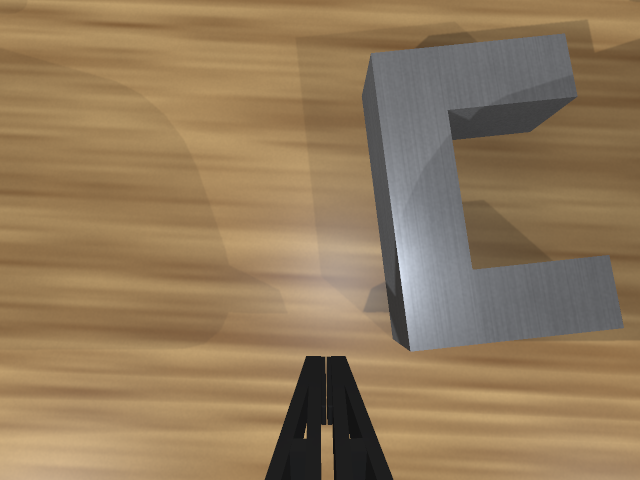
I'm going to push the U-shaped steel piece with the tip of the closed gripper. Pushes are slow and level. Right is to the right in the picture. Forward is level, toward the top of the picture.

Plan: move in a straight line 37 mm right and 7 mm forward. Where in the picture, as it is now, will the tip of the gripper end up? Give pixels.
(484, 334)

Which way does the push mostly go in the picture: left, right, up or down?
right

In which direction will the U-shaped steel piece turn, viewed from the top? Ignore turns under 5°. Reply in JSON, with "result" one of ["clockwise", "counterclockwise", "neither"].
{"result": "counterclockwise"}

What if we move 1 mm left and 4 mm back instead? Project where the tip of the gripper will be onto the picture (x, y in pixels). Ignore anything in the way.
(322, 382)

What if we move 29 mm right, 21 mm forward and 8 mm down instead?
(438, 276)
